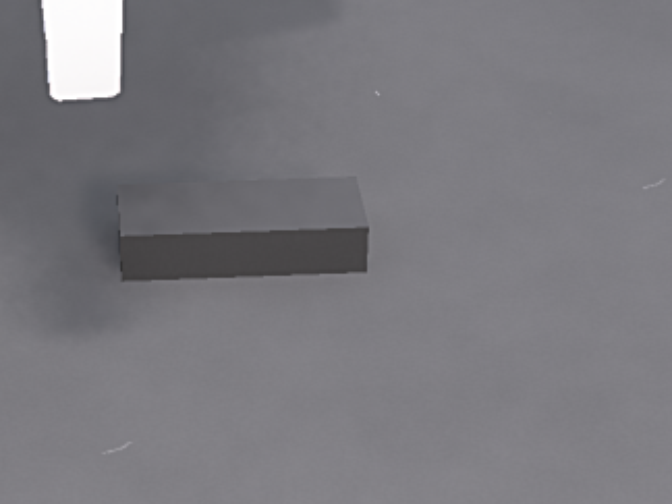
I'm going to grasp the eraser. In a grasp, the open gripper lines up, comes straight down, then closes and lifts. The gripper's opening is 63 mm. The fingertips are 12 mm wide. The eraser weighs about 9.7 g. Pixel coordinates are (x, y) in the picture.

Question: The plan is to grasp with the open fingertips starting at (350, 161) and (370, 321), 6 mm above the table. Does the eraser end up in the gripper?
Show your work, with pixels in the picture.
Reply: Way in: clear.
The fingers overlap it by 6 mm from their tips.
Width at the pads: 20 mm
Once gripped, the pads press on it head-on.
Weight: about 9.7 g
Center of mass: (240, 228), 24 mm horizontally from the middle of where it's gripped
The pads can hold that.
Answer: Yes.
